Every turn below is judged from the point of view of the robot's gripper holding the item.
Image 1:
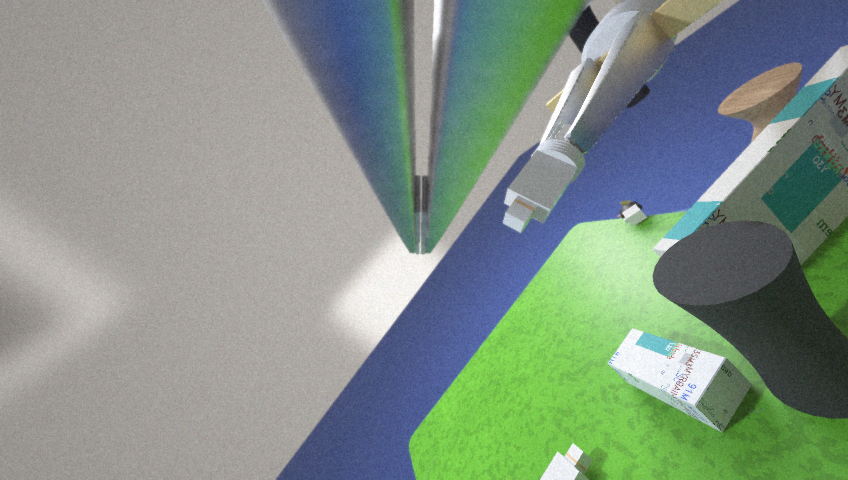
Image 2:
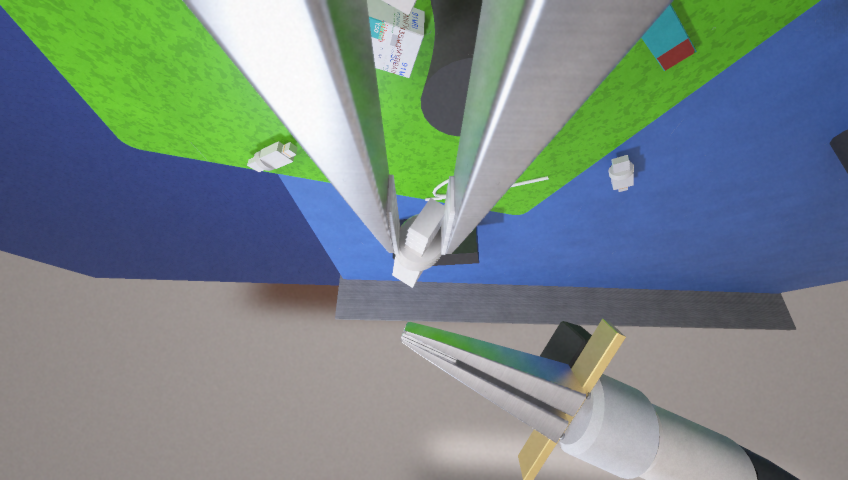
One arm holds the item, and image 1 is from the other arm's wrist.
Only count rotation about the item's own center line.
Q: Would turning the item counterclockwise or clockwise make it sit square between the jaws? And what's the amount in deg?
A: counterclockwise, 30°
